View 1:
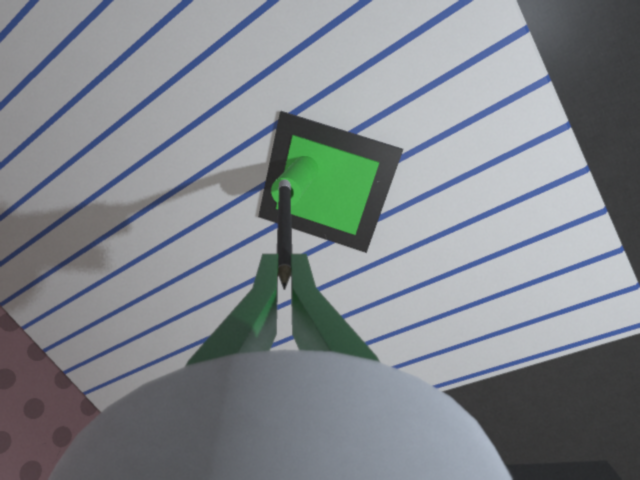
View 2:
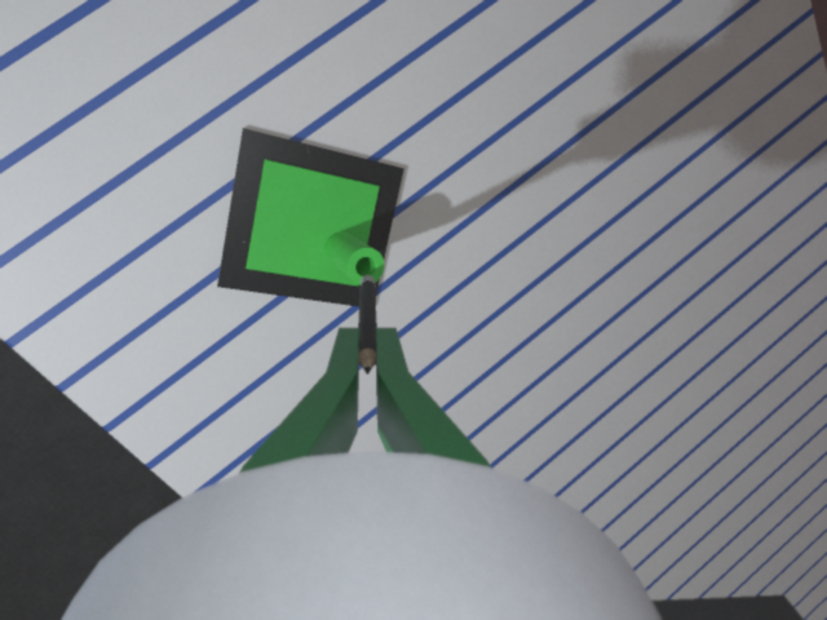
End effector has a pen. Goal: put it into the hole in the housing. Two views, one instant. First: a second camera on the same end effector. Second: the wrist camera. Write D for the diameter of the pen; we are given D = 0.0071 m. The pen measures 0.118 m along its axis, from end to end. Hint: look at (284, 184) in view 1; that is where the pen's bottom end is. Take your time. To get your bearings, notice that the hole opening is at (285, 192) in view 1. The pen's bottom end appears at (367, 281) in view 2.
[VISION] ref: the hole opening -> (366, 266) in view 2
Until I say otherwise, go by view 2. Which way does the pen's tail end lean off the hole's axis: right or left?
Left
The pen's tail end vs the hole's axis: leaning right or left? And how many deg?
Left, 16 degrees
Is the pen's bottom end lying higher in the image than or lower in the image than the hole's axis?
Lower
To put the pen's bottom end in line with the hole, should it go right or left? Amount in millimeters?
Right, 0.6 mm
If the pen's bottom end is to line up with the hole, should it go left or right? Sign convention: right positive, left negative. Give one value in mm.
0.6
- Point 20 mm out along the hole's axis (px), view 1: (276, 203)
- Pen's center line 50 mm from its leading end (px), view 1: (284, 216)
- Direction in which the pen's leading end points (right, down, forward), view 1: [-0.07, -0.45, 0.89]
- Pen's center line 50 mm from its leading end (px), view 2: (367, 309)
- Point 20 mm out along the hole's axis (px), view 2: (377, 275)
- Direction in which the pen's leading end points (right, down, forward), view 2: [-0.08, -0.28, 0.96]
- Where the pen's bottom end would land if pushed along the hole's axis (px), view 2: (365, 280)
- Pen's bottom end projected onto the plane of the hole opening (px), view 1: (286, 182)
